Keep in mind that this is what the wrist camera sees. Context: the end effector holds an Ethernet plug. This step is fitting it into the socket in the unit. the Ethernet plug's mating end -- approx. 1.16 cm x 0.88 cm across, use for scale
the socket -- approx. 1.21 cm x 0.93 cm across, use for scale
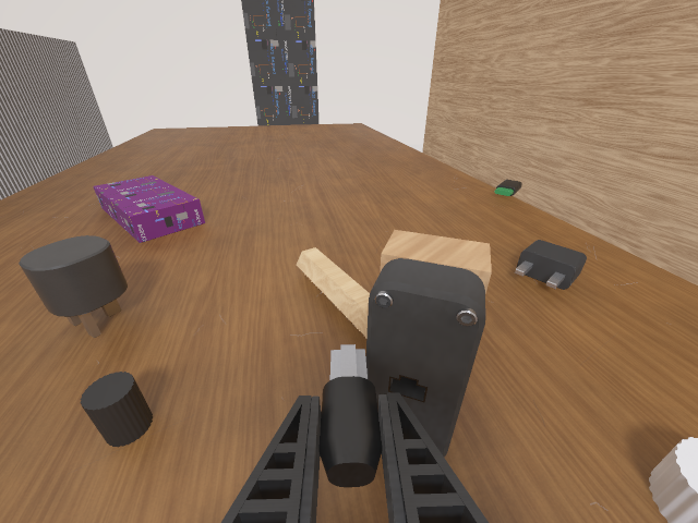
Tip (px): x=348, y=356
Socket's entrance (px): x=407, y=389
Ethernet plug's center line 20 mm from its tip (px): x=349, y=406
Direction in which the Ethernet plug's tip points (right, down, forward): [-0.02, -0.47, 0.88]
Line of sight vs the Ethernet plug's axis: 44.8°
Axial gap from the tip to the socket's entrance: 2 mm
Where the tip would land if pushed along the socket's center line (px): x=350, y=351
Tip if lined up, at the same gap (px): x=406, y=394
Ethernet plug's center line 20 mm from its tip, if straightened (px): x=325, y=404
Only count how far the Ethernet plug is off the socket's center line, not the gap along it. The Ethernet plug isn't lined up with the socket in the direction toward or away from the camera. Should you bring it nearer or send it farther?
Farther
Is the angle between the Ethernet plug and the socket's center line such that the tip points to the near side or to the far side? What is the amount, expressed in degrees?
6.3° to the far side
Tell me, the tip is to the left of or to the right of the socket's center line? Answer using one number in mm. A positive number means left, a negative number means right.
23
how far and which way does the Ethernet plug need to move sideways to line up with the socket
23 mm right
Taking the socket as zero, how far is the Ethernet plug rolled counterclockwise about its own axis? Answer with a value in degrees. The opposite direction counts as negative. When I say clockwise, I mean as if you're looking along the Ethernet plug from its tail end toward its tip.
1.6
